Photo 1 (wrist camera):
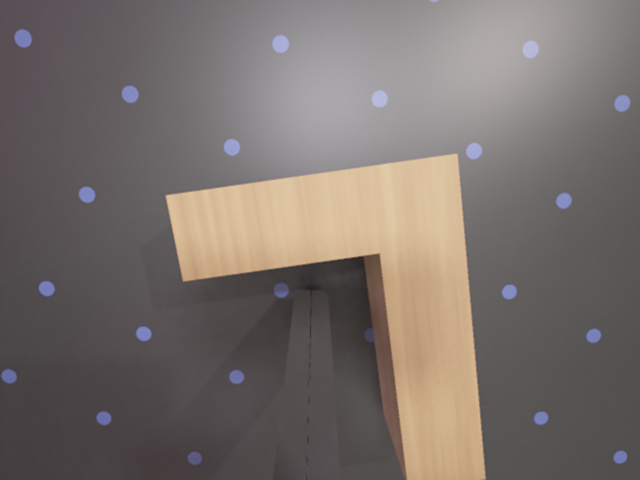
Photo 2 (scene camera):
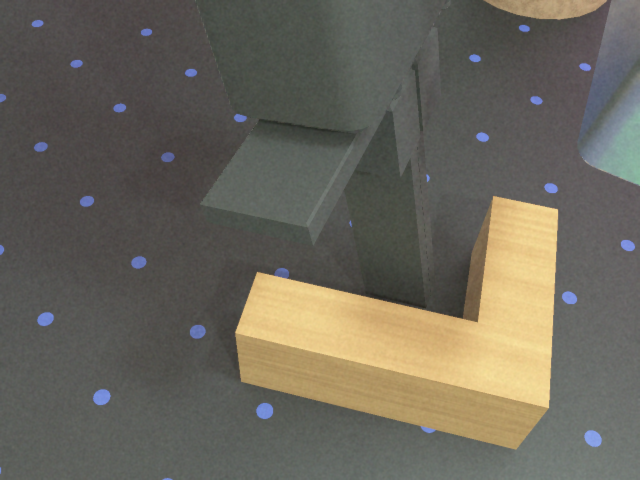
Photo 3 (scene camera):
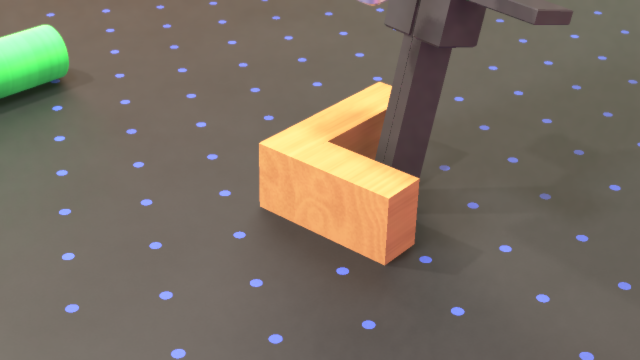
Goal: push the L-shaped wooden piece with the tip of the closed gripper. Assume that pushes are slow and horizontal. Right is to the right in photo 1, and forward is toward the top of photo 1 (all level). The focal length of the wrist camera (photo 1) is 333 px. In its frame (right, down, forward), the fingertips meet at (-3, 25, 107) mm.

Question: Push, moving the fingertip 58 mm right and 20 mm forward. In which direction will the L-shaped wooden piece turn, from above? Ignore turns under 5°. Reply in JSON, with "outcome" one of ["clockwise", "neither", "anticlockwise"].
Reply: {"outcome": "anticlockwise"}

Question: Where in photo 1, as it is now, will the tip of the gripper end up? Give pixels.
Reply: (495, 256)
